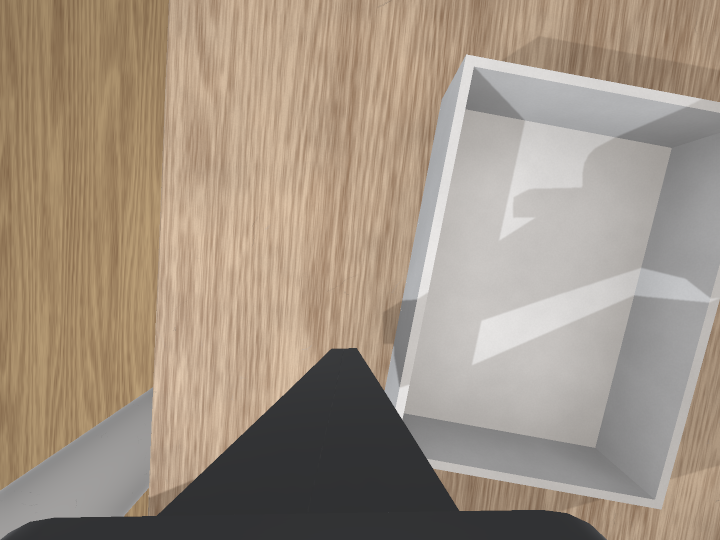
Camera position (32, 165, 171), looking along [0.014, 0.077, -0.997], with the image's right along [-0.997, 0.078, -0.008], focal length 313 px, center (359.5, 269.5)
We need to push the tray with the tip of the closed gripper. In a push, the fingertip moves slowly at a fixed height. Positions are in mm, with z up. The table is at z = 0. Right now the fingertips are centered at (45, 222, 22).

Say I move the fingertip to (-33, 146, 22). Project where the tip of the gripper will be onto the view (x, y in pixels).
(498, 195)

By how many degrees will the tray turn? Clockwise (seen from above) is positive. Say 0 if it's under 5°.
17

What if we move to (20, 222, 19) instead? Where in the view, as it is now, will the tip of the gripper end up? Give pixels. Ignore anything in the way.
(394, 358)

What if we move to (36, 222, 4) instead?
(362, 351)

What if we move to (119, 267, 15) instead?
(212, 452)
